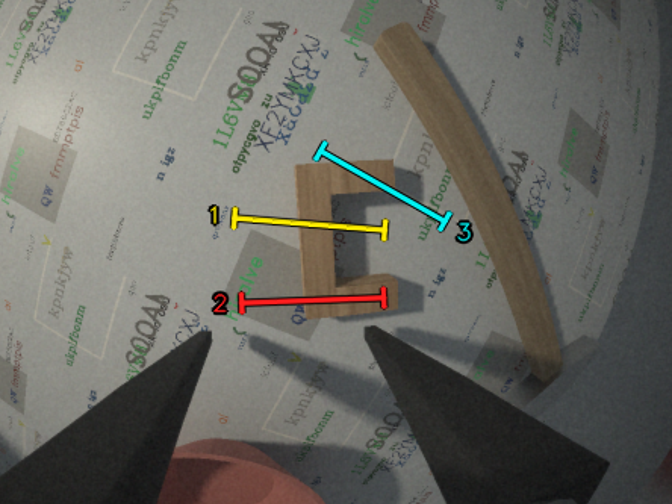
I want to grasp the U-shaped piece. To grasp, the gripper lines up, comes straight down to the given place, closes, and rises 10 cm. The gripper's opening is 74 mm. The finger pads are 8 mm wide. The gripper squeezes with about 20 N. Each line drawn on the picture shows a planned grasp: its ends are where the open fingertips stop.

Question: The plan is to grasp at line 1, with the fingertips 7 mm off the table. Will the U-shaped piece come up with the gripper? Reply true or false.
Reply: true
